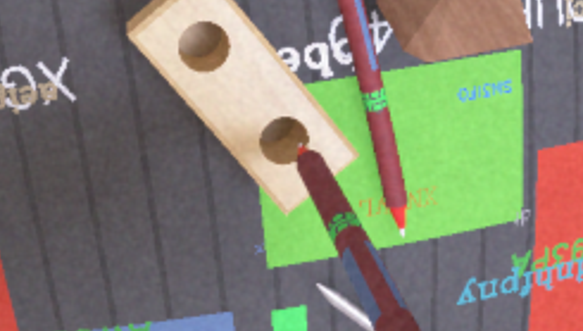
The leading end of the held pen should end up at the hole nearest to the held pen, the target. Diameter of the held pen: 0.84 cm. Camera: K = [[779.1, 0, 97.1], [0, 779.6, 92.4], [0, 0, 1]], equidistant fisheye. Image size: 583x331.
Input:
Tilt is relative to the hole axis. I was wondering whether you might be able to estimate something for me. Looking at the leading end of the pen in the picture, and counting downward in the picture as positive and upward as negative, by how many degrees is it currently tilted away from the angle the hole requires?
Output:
-5°
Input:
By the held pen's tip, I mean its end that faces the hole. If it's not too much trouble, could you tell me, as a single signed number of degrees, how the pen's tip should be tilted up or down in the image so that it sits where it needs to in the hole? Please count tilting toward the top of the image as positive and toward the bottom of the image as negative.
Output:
-5°
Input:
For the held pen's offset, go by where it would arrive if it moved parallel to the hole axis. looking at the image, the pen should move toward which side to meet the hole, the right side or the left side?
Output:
the left side
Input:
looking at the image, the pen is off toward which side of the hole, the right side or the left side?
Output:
the right side
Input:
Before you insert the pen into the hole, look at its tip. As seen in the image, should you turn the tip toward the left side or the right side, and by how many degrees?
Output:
The right side, 2 degrees
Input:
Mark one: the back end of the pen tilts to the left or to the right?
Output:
right
